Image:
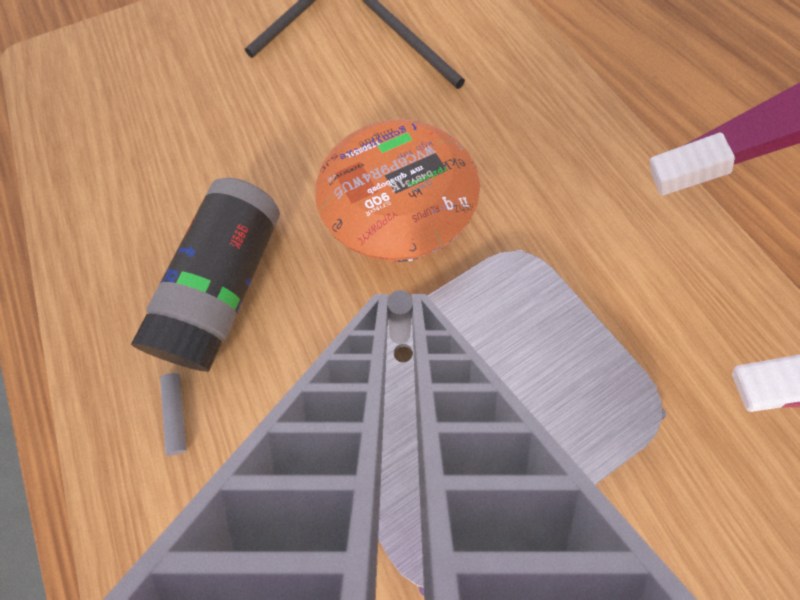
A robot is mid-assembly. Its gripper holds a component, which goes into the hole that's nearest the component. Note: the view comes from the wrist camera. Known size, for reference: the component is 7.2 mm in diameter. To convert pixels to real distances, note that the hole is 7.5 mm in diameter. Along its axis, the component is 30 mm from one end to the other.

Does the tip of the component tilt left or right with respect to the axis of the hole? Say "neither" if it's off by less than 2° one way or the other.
Left
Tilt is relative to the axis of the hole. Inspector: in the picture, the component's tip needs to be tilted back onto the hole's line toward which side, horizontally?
Right
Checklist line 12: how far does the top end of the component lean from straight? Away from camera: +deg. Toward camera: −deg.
-3°
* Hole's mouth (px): x=403, y=353
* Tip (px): x=399, y=333
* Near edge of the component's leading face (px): x=401, y=343
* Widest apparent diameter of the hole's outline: 19 px
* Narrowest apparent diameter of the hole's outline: 19 px
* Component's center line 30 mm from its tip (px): x=399, y=302
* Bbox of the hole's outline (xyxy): [393, 343, 412, 362]
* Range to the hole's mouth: 17.7 cm
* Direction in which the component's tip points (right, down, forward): [0.00, 0.36, 0.93]
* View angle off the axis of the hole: 17°
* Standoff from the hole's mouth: 22.4 mm
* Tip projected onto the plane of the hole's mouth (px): x=403, y=353
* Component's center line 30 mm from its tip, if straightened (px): x=393, y=298
